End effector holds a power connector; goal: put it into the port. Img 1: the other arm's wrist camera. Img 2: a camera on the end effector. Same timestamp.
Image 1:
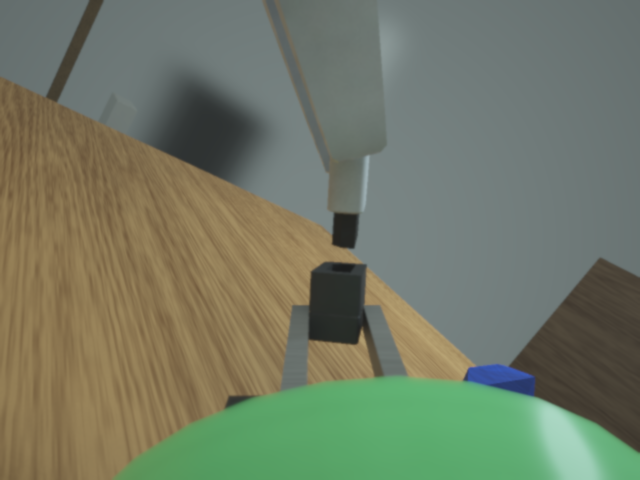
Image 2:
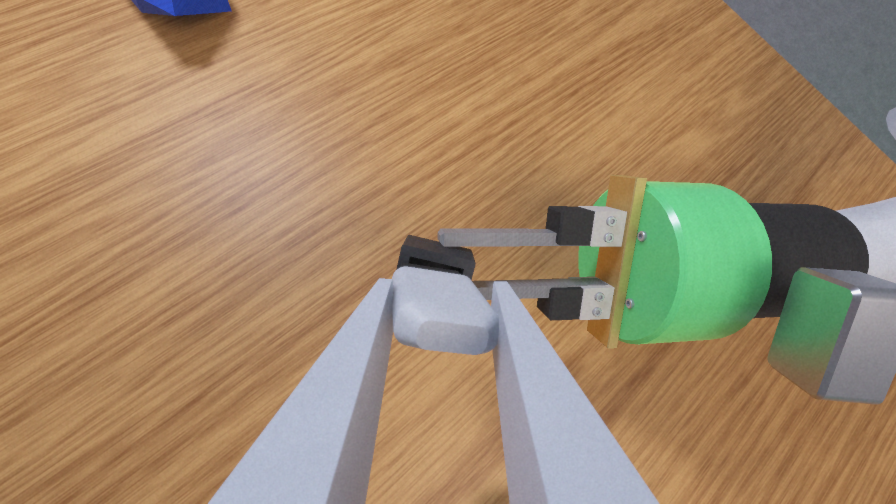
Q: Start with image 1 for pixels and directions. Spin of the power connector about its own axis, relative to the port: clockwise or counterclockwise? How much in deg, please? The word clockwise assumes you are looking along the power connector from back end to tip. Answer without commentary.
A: Counterclockwise, 2.1°
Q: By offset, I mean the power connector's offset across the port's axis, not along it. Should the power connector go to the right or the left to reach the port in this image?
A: The left
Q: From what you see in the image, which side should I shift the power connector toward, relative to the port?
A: The left
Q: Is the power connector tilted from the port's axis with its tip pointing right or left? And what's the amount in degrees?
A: Left, 0.9°
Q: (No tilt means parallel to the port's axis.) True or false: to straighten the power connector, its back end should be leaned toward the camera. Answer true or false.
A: false
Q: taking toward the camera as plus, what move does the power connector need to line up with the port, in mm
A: +2.4 mm
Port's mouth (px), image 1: [341, 267]
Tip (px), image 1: [345, 241]
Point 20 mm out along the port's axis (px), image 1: [344, 214]
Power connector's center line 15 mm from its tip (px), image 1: [347, 202]
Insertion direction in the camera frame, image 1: [-0.05, 1.00, 0.07]
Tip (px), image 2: [427, 276]
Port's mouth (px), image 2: [434, 273]
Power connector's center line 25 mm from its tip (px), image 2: [436, 298]
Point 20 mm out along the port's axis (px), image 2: [432, 288]
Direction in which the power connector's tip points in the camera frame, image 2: [-0.17, -0.23, 0.96]
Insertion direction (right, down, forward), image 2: [0.00, -0.22, 0.97]
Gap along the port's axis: 9.9 mm
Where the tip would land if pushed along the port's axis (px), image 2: [428, 270]
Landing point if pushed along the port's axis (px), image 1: [343, 266]
